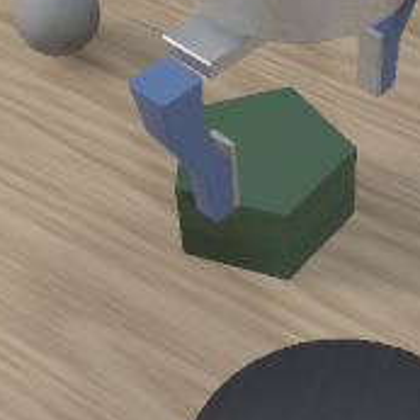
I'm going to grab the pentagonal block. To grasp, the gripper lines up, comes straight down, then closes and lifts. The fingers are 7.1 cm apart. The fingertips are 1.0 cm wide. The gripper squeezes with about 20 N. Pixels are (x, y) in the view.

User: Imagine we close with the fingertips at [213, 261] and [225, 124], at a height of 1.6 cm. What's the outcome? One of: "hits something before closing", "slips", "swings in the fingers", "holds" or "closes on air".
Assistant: holds
